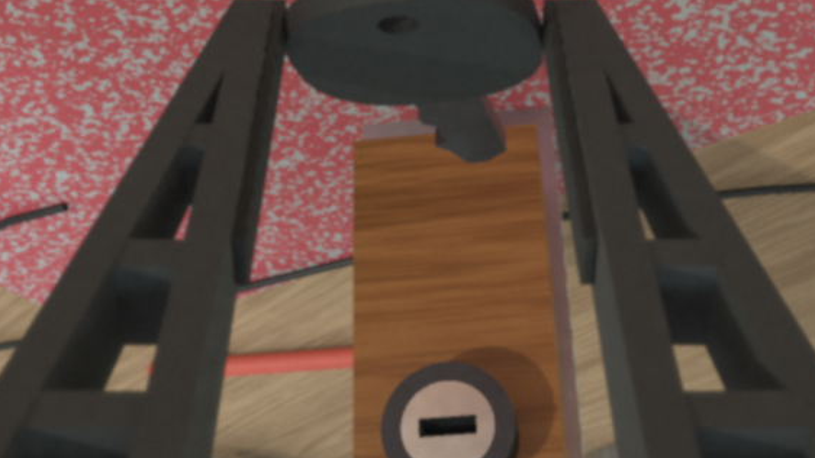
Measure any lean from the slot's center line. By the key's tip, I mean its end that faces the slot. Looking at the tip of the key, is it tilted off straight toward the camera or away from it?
Away
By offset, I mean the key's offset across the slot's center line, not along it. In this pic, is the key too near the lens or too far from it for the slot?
Too far
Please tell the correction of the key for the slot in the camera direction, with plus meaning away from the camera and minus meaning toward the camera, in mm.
-12 mm
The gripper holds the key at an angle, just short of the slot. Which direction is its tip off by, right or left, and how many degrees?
Right, 7 degrees
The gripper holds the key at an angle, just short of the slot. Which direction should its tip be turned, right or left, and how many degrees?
Left, 7 degrees
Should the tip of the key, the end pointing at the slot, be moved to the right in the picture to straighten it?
No
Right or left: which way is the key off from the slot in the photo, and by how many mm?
Right, 14 mm
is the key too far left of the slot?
no
